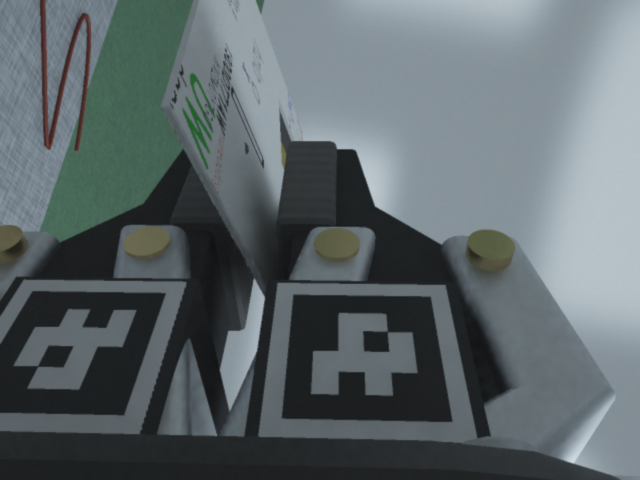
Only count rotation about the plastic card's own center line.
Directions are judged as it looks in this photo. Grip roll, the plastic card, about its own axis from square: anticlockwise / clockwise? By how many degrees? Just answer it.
anticlockwise, 15°
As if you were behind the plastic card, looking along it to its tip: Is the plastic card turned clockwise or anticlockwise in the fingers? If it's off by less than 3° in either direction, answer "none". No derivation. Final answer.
anticlockwise
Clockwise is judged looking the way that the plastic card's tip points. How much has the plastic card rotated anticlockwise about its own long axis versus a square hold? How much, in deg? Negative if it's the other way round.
+15
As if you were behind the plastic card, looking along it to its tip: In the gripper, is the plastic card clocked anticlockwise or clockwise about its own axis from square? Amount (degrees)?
anticlockwise, 15°
